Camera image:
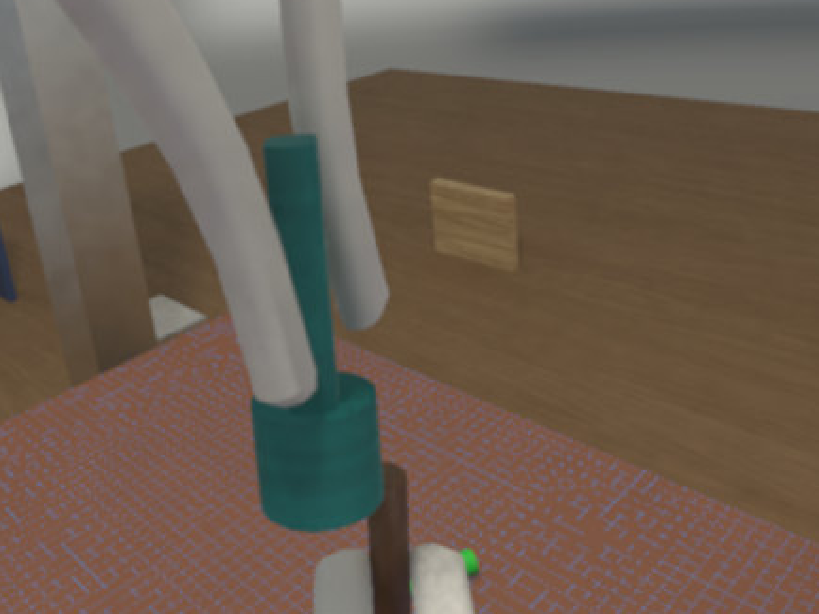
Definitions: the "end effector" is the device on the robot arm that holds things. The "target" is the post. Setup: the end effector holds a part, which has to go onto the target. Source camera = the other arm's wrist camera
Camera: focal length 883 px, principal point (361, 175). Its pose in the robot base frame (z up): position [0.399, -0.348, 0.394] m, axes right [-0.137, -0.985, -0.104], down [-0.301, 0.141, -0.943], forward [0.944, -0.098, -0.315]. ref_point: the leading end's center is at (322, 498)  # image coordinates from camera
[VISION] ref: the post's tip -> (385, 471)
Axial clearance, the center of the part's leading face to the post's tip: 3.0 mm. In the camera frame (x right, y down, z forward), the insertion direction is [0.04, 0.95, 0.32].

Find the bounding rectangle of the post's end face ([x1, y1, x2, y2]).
[370, 461, 401, 482]
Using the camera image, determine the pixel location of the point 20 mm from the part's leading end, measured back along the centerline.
(308, 344)
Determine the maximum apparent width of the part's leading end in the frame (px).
124
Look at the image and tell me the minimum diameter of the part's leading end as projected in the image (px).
65
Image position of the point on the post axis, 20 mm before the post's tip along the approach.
(380, 339)
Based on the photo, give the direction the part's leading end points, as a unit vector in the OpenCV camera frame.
[0.08, 0.98, 0.17]
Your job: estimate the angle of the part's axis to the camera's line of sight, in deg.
60
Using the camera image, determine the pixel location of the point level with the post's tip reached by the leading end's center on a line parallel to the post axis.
(324, 518)
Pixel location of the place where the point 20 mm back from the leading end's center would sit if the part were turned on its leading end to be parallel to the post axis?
(312, 356)
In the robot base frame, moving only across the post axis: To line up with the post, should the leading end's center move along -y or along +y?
-y
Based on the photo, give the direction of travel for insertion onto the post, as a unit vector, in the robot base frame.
[0.01, 0.06, -1.00]
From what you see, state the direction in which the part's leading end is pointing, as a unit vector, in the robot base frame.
[-0.14, 0.05, -0.99]
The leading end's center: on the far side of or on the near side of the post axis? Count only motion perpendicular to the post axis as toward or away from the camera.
near side
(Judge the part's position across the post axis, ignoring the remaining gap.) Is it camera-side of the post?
Yes.
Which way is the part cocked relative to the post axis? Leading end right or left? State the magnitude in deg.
1° right
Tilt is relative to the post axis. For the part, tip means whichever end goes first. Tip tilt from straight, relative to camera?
9° toward the camera.
